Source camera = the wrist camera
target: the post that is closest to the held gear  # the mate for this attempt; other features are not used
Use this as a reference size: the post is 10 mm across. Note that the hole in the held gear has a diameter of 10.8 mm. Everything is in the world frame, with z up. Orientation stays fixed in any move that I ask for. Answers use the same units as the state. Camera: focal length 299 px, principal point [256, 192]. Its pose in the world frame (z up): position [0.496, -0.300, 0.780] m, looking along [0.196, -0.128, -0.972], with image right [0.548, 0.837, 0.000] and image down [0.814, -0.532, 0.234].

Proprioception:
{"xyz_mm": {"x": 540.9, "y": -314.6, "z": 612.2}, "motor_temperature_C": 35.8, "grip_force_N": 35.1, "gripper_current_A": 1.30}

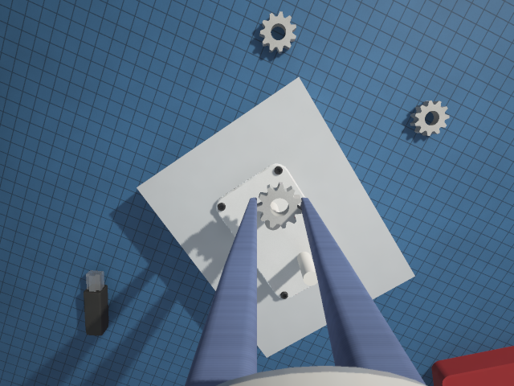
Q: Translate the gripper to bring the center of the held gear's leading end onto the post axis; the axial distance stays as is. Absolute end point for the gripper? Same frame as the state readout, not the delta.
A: {"x": 549.6, "y": -324.1, "z": 612.2}

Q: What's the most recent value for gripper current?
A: 1.30 A
